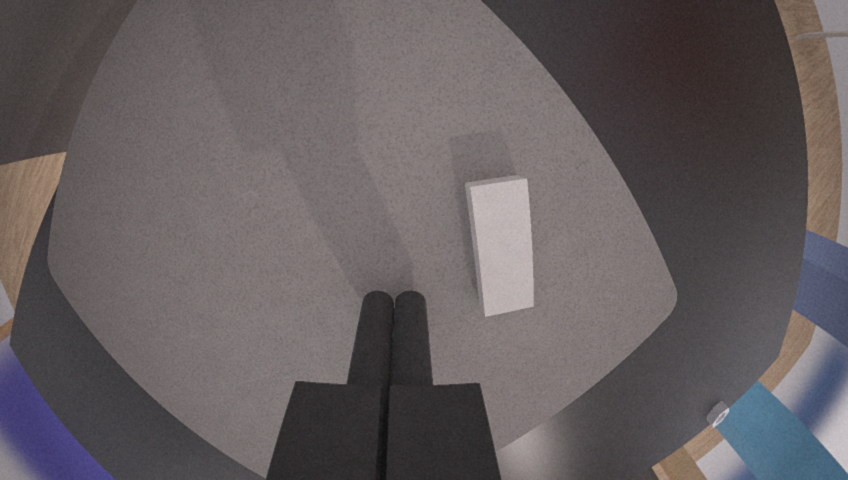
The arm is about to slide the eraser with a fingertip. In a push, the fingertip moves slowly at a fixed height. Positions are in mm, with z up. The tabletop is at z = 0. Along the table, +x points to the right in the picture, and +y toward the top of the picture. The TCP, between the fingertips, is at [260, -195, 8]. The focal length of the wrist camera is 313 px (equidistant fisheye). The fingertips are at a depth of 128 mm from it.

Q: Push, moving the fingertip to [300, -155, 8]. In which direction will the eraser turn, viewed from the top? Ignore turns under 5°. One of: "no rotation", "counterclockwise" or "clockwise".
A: clockwise
